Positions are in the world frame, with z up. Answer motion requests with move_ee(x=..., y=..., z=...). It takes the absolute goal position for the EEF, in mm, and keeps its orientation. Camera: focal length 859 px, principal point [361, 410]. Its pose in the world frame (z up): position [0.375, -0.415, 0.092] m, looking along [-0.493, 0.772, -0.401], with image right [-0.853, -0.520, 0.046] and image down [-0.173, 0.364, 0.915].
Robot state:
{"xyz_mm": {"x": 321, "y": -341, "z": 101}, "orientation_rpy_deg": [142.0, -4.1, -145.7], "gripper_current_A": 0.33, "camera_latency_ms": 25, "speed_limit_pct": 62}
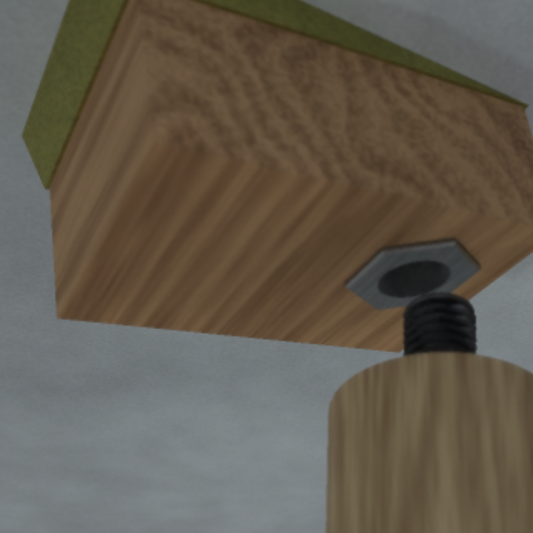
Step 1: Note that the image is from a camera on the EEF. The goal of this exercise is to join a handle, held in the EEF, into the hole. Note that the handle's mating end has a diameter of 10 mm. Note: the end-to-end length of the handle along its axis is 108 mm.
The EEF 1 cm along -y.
move_ee(x=321, y=-351, z=101)
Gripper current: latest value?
0.33 A
